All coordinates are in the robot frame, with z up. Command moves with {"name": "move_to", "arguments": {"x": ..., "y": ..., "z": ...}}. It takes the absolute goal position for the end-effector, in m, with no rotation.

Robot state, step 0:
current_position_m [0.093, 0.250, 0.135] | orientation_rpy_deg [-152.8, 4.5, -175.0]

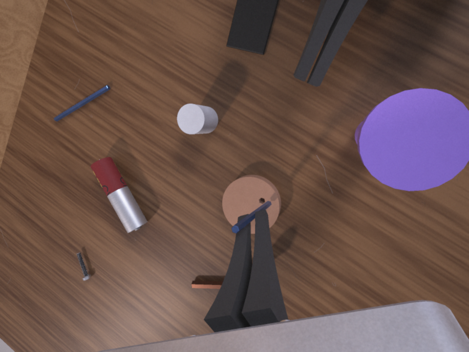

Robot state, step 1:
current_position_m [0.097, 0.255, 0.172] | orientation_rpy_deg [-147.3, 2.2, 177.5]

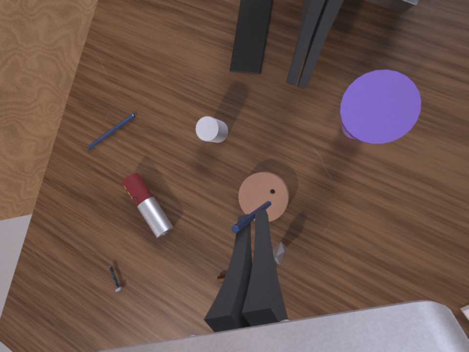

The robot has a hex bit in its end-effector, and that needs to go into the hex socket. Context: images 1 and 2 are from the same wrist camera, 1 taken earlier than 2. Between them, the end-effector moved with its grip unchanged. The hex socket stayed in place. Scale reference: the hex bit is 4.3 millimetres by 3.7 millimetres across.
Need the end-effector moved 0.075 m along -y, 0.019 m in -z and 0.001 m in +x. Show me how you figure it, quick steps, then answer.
Now at [0.097, 0.255, 0.172]
Move by [0.001, -0.075, -0.019]
x: 0.097 + 0.001 = 0.098
y: 0.255 - 0.075 = 0.180
z: 0.172 - 0.019 = 0.153
So: {"name": "move_to", "arguments": {"x": 0.098, "y": 0.180, "z": 0.153}}
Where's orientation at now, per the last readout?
[-147.3, 2.2, 177.5]
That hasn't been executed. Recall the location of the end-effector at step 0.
[0.093, 0.250, 0.135]
